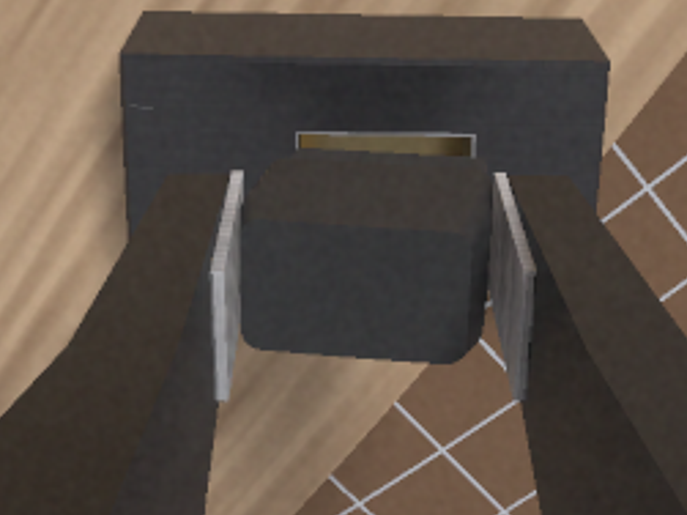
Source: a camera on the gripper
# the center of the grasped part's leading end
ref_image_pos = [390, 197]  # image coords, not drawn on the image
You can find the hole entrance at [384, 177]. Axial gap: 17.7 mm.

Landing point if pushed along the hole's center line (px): [385, 146]
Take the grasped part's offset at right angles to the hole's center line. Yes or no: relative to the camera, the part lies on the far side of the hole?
No
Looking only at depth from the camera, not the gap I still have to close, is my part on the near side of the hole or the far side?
It's on the near side.
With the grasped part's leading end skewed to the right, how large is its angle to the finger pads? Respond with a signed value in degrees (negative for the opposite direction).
9
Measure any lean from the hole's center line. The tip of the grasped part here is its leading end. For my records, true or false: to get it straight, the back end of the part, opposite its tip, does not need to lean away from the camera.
False
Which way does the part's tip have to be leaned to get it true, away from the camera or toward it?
Toward
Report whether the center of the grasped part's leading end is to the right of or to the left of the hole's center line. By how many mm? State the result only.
Right, 1 mm
